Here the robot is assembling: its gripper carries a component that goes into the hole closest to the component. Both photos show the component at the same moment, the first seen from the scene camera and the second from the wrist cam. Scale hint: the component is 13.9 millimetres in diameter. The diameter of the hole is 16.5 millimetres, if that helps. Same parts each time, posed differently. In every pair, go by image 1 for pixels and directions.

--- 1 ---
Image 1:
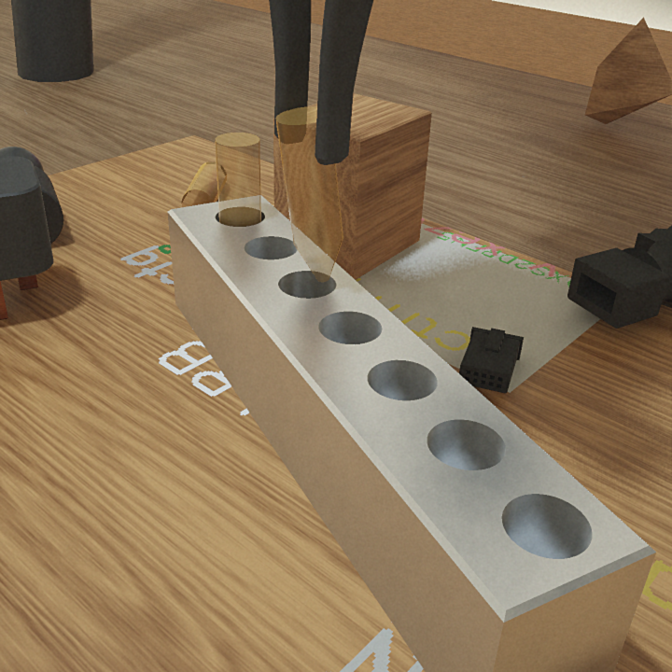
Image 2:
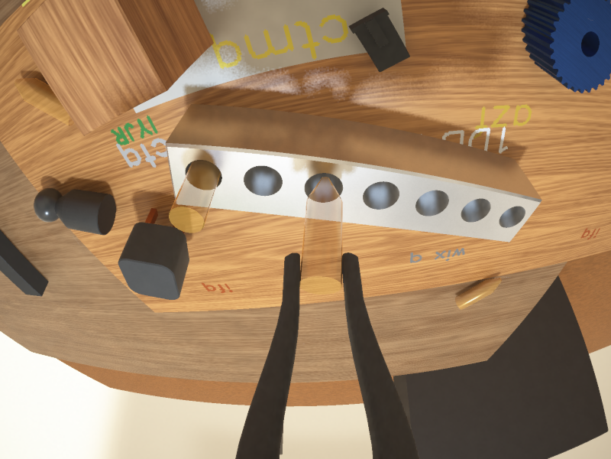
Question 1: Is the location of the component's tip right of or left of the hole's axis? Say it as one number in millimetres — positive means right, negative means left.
4

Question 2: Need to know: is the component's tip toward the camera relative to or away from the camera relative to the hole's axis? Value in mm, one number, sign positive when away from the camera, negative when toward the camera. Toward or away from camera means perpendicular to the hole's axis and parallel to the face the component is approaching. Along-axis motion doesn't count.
3

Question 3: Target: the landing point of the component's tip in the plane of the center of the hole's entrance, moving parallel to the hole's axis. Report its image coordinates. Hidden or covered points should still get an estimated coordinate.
x=323, y=280

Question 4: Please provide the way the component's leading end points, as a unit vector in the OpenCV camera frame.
[0.10, 0.83, 0.55]

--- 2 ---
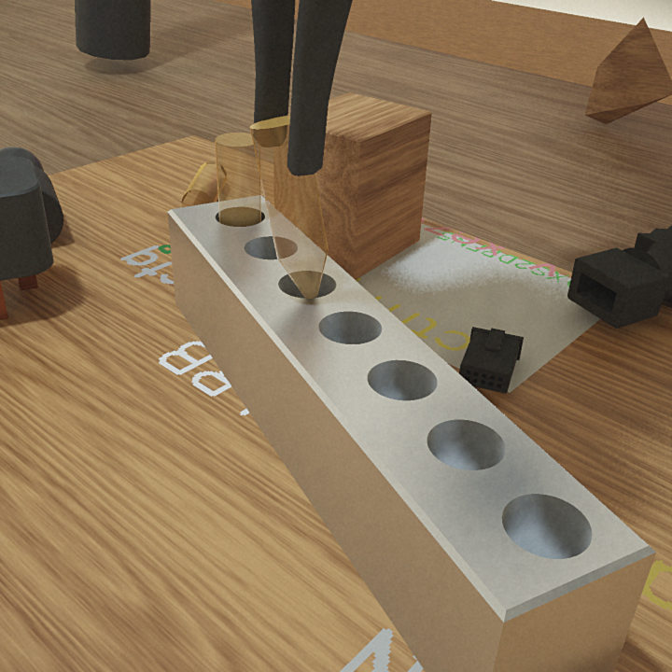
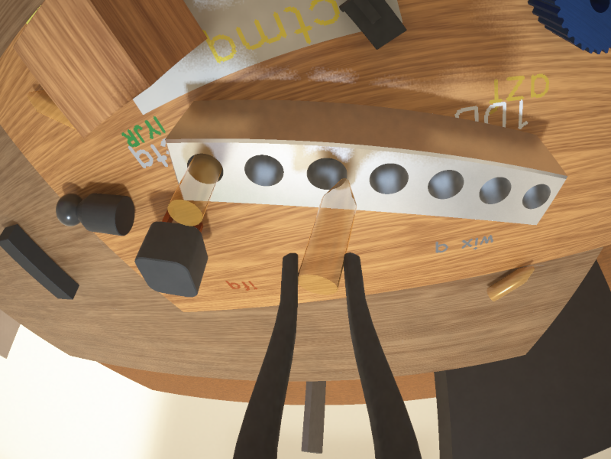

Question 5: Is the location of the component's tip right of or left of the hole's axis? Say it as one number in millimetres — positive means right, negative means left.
1

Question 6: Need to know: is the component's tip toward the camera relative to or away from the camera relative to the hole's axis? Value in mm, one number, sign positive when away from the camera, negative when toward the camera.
-8

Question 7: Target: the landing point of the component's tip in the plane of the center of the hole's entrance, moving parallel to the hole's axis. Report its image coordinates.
x=311, y=297

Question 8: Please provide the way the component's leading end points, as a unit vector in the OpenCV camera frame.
[0.16, 0.89, 0.42]
